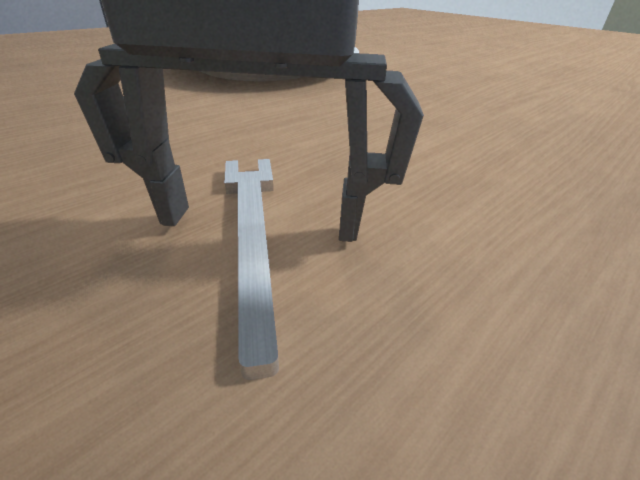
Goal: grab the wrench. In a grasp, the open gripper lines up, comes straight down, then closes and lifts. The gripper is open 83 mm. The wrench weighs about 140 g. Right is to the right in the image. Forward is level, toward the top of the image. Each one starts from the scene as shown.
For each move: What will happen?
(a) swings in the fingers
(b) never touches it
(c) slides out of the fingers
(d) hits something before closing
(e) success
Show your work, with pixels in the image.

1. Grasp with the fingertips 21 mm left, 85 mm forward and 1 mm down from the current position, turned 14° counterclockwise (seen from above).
Open fingertips: (186, 156) and (305, 153)
Their height above the table: 4 mm
Way in: clear.
Between the pads: nothing. They close 8 mm to the side of it.
Answer: b

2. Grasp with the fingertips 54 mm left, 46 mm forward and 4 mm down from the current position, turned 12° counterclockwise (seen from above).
Open fingertips: (114, 185) and (251, 182)
Their height above the table: 1 mm
Way in: a finger hits the wrench at (259, 180).
Answer: d

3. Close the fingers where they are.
Open fingertips: (182, 216) and (339, 230)
Their height above the table: 5 mm
Way in: clear.
The fingers overlap it by 3 mm from their tips.
Width at the pads: 17 mm
Once gripped, the pads press on it head-on.
Weight: about 140 g
Center of mass: (251, 225), 2 mm horizontally from the middle of where it's gripped
The pads can hold that.
Answer: e
